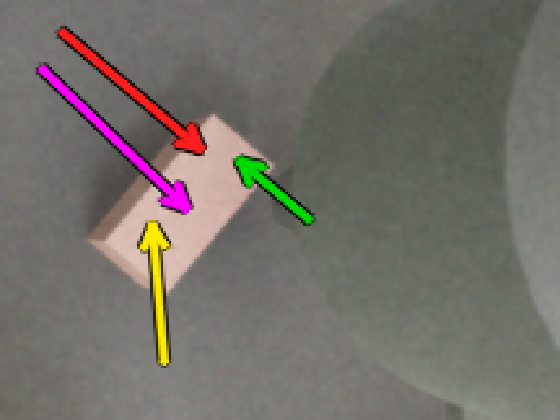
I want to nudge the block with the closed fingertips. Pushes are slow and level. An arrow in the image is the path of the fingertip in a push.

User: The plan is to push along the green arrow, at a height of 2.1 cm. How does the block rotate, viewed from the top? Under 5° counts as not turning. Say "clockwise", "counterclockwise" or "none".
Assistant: counterclockwise
